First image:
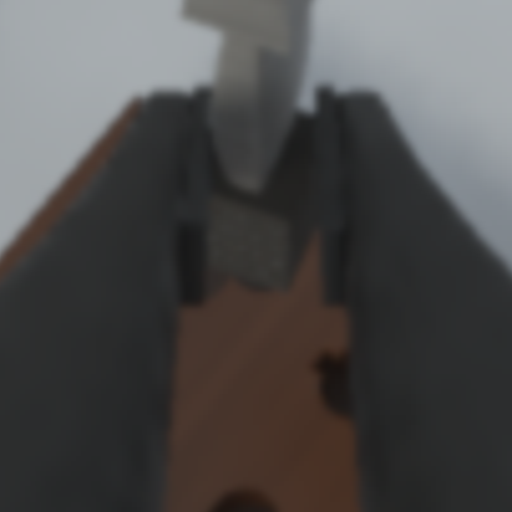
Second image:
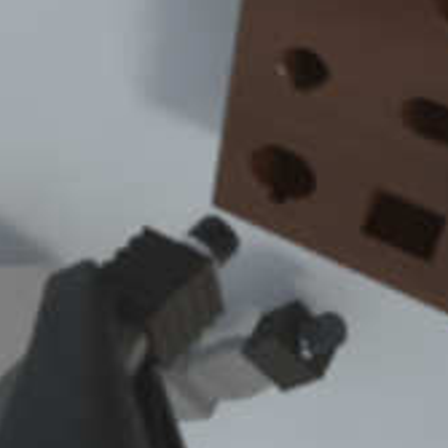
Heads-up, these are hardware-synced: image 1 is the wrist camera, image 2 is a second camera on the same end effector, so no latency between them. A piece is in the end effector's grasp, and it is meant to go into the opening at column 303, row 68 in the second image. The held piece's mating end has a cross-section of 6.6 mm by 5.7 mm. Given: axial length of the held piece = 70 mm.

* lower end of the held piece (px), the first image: (261, 263)
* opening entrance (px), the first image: (354, 383)
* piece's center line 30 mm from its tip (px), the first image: (262, 63)
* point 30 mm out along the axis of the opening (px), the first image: (324, 282)
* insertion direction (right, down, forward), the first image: [0.12, 0.41, 0.90]
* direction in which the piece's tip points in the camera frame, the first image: [0.00, 0.57, 0.82]
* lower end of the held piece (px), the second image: (221, 232)
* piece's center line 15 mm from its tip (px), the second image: (138, 313)
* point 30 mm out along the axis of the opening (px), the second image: (197, 232)
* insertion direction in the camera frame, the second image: [0.50, -0.59, 0.63]
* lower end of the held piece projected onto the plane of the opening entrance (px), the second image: (300, 108)
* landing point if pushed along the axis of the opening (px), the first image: (290, 343)

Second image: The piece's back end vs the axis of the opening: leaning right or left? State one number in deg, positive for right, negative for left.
-12

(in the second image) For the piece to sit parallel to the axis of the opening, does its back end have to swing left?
no

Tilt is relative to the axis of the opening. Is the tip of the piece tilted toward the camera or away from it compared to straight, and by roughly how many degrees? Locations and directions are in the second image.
Toward the camera, 4°

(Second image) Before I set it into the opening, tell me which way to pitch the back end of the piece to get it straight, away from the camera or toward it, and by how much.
Toward the camera by 4°

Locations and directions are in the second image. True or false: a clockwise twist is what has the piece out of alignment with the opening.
False

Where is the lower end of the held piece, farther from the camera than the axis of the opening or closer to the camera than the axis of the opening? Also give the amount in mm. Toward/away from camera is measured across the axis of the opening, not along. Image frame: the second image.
farther, 7 mm
